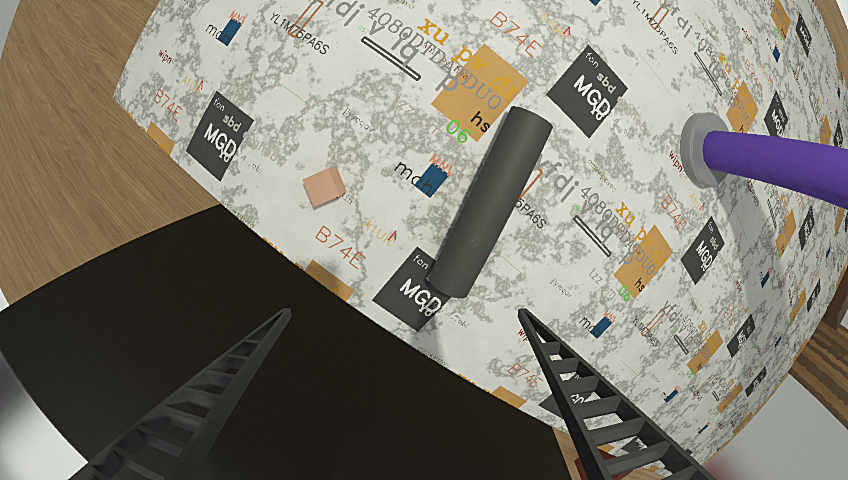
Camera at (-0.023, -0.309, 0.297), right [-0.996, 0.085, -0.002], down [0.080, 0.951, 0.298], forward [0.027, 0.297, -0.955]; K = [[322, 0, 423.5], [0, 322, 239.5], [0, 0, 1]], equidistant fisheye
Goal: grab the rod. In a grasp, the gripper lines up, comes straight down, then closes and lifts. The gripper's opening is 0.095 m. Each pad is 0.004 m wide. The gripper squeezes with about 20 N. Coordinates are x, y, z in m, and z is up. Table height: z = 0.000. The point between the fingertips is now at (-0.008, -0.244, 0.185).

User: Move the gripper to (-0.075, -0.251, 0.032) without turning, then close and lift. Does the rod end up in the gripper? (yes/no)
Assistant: no

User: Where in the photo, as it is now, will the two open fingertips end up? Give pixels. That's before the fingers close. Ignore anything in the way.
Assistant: (436, 207) and (544, 208)

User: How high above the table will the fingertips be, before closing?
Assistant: 0.032 m

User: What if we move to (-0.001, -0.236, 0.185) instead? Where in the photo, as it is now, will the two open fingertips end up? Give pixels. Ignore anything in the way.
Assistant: (282, 327) and (502, 329)

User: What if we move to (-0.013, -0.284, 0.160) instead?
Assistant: (302, 205) and (513, 202)

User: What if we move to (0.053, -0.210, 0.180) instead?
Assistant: (216, 359) and (383, 376)

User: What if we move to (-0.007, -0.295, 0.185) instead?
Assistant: (261, 192) and (515, 186)
